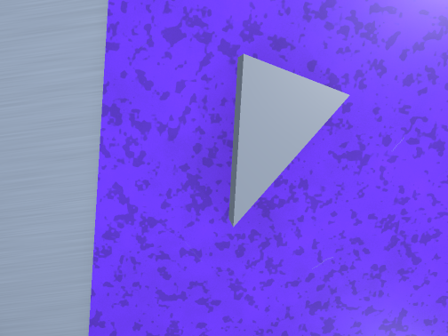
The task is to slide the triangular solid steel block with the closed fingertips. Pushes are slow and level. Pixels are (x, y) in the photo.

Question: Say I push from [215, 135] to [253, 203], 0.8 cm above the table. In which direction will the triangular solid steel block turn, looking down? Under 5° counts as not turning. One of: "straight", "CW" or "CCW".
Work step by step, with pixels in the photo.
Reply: In the photo, it goes mostly down.
The center of mass is at [270, 127].
The push's line passes left of the center of mass.
Pushing down, left of the center of mass, turns it counterclockwise.
Answer: CCW
